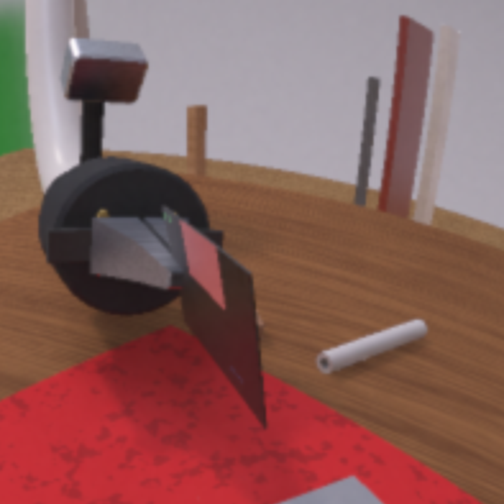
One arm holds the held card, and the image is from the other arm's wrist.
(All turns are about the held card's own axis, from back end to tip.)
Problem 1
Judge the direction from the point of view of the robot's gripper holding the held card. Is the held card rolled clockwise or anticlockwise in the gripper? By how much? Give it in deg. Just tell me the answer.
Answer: 17° clockwise
